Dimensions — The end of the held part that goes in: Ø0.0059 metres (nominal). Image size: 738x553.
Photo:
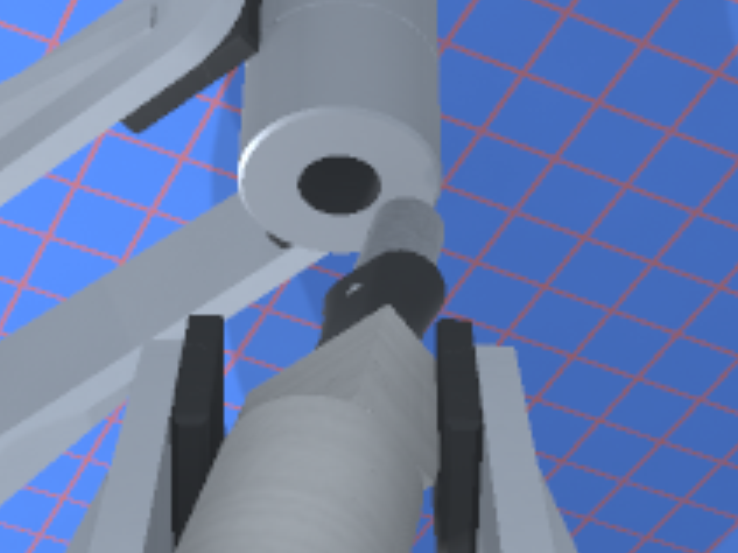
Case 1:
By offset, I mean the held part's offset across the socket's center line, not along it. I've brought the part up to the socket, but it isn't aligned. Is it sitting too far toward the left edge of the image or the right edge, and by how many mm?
The right edge, 5.6 mm
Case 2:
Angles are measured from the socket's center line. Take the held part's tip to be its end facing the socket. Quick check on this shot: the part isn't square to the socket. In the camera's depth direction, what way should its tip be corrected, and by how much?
Toward the camera, 18.7°
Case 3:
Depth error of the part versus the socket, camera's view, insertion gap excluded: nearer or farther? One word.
farther
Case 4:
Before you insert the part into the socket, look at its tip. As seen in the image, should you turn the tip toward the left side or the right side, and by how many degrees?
The left side, 9.7 degrees
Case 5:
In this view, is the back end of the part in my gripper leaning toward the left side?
Yes
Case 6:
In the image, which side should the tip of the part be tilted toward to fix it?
Left
